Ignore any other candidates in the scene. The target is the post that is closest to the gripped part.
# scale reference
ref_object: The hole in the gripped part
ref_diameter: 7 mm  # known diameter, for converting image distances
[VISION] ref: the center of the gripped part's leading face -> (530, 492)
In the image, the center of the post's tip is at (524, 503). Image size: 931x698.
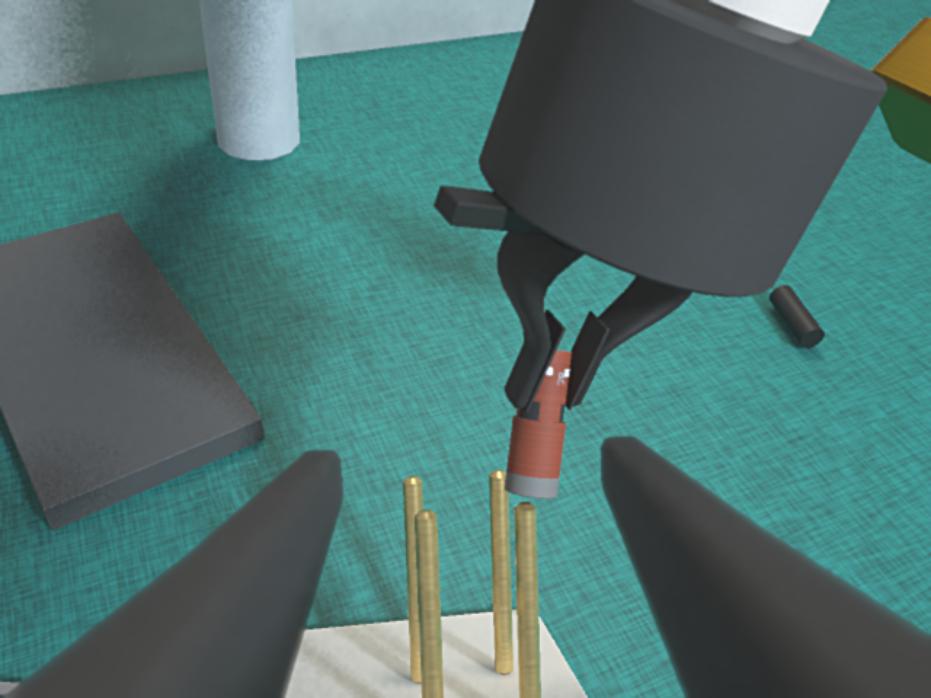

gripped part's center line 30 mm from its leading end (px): (542, 390)
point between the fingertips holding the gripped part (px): (540, 401)
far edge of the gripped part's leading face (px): (529, 488)
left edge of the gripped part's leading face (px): (504, 489)
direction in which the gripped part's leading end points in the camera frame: [-0.12, 0.99, 0.01]
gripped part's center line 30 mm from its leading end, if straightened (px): (527, 390)
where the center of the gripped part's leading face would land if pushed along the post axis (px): (530, 500)
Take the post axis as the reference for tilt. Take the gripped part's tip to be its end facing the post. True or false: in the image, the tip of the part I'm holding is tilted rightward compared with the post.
False
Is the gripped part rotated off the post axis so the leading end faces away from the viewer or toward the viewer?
toward
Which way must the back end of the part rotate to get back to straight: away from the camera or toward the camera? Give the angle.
Toward the camera, 6°
